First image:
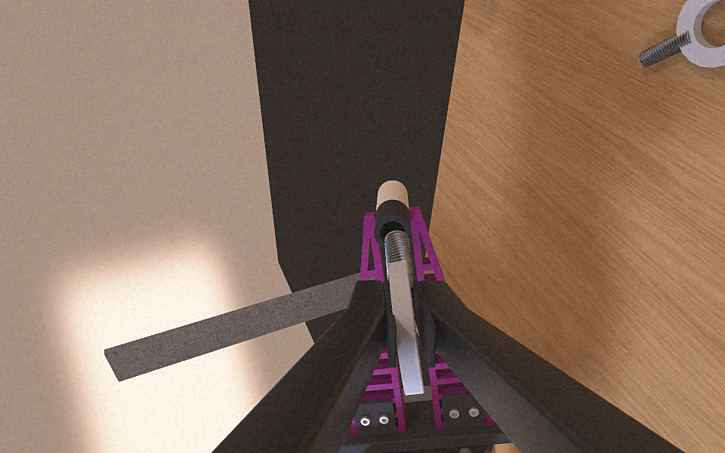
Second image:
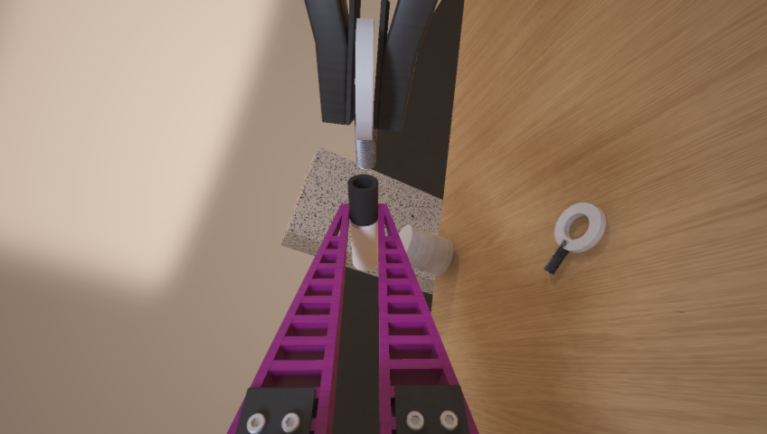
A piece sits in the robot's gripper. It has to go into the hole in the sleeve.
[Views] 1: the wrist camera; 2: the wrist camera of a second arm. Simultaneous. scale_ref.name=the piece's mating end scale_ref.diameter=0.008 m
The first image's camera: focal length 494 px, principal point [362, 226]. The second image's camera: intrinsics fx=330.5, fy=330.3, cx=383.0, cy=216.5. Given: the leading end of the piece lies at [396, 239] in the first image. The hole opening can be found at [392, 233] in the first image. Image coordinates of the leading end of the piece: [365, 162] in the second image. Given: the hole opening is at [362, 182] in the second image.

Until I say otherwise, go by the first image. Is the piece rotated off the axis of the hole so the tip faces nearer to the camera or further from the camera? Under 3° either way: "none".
nearer
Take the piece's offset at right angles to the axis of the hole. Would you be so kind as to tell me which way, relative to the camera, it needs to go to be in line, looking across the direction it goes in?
Away from the camera
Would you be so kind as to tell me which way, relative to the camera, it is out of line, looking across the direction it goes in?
Toward the camera
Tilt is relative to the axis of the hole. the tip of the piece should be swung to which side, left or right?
right
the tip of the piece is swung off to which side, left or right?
left
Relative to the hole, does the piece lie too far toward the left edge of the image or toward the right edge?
It lies too far toward the right edge.
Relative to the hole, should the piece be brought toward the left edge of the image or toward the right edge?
It should be brought toward the left edge.
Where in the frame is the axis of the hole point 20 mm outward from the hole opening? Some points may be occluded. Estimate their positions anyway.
[392, 255]
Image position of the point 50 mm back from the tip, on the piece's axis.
[411, 368]
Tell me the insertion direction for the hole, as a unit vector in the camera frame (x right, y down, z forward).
[0.06, -0.33, 0.94]
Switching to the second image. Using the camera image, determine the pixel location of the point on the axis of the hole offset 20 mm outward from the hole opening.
[361, 138]
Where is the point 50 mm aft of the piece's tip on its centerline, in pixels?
[365, 40]
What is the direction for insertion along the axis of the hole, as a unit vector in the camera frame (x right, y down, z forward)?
[-0.02, 0.77, 0.64]
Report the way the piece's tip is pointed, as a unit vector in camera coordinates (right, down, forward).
[-0.04, 0.53, 0.85]
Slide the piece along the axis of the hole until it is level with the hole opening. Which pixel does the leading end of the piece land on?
[366, 181]
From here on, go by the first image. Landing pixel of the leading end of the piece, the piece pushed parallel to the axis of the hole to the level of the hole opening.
[396, 230]
